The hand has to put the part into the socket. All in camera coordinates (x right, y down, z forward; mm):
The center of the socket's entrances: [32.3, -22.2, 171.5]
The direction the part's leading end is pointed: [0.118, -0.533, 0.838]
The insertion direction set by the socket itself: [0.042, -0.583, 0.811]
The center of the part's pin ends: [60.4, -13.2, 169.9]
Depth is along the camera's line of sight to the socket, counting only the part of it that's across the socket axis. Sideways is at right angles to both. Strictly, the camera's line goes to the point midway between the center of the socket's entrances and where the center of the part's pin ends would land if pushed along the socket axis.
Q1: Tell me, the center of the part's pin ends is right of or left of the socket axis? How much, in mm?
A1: right, 23.0 mm
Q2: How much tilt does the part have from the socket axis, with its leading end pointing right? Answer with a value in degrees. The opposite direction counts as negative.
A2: 2.6
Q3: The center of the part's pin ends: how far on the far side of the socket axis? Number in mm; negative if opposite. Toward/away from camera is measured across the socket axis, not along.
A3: 17.8
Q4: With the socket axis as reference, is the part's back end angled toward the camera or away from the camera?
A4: toward
